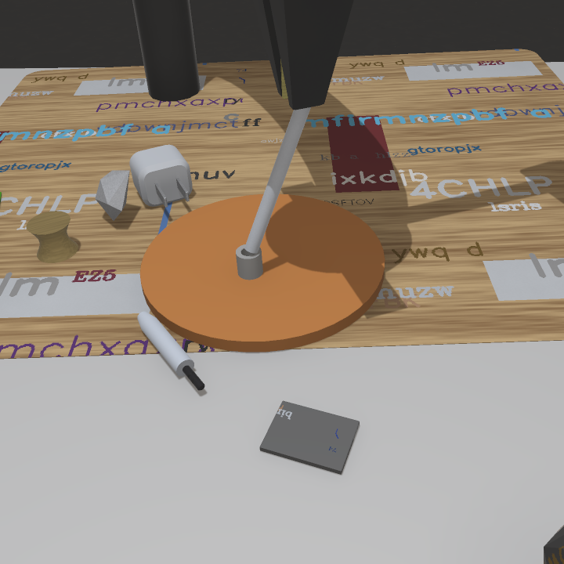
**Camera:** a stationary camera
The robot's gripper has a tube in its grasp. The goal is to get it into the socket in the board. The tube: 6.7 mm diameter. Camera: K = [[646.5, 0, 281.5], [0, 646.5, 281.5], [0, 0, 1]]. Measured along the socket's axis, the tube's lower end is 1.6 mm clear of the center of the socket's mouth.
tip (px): (251, 250)
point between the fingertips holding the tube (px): (300, 100)
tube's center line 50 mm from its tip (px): (286, 152)
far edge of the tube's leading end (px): (250, 247)
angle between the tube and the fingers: 26 deg
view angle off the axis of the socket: 54 deg
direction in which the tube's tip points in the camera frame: [-0.34, 0.86, 0.39]
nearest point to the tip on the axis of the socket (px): (248, 248)
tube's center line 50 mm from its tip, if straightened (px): (242, 155)
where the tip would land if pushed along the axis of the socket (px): (251, 252)

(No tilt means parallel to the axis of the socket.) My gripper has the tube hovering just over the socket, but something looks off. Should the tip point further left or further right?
Further right.

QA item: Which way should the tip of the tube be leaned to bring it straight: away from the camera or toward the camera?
The tip should be leaned 12° away from the camera.

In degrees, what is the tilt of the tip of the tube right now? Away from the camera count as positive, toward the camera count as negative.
-12°
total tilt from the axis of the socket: 26 deg
